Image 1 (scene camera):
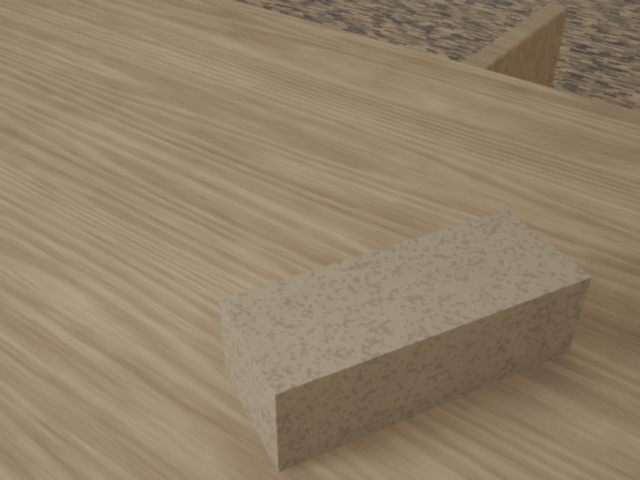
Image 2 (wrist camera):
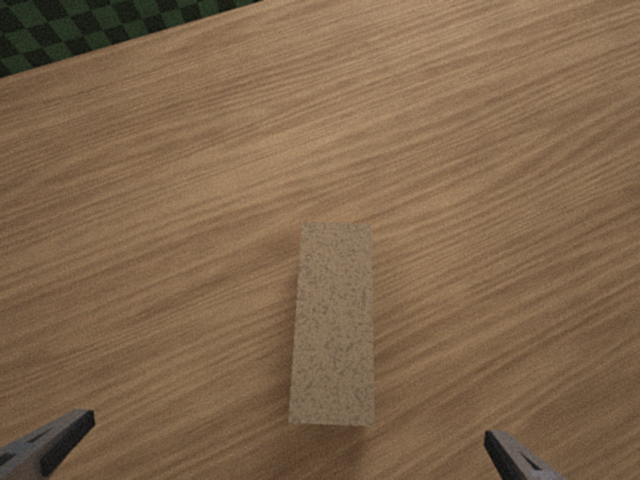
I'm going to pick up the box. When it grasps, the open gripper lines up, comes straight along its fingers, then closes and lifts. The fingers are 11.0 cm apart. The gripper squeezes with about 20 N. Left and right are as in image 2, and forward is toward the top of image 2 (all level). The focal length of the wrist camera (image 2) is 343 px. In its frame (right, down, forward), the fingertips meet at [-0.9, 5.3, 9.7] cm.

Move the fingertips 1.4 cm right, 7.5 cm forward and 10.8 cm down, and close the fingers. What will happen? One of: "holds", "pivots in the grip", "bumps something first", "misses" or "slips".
holds

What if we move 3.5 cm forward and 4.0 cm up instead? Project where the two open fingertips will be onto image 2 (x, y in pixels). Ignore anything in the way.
[26, 254] and [532, 274]

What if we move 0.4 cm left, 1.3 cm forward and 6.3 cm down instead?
[175, 375] and [411, 387]

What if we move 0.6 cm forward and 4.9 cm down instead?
[169, 392] and [430, 405]

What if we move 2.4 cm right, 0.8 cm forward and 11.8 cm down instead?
[254, 388] and [436, 396]

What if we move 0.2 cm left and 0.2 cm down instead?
[93, 416] and [473, 436]

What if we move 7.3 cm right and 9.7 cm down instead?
[337, 403] and [542, 414]

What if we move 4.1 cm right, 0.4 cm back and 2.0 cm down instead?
[251, 427] and [588, 445]
